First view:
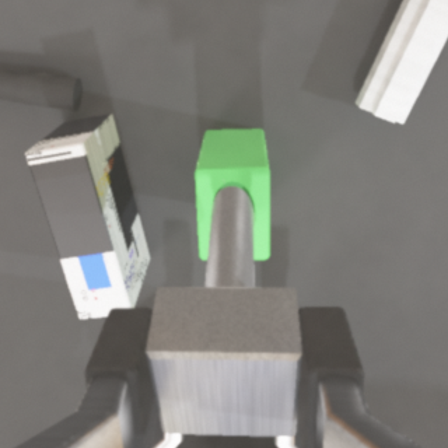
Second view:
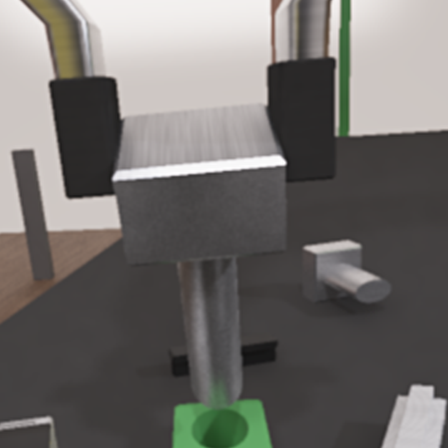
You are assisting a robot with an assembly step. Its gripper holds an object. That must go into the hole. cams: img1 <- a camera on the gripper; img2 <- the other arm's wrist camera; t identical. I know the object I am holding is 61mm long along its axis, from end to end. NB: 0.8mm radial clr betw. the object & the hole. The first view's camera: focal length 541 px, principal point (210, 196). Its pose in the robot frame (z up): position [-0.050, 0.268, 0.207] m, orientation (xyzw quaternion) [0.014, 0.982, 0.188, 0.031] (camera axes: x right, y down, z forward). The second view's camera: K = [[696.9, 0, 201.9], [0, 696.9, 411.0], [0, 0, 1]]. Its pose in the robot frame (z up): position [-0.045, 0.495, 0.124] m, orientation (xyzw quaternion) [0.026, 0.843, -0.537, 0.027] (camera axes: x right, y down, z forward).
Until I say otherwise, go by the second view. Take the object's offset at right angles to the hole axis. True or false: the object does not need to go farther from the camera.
True
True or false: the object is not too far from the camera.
False
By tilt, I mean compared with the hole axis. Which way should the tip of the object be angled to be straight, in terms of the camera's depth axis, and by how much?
Toward the camera, 17°
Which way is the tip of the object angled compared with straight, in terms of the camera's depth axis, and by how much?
Away from the camera, 17°
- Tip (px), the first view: (232, 215)
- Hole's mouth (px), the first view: (233, 215)
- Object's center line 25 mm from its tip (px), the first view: (230, 276)
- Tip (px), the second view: (216, 380)
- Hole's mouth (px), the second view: (219, 428)
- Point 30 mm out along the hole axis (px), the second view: (211, 312)
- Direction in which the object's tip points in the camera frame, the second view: [0.08, 0.75, 0.66]
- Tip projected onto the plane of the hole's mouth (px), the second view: (219, 419)
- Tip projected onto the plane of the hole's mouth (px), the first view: (233, 201)
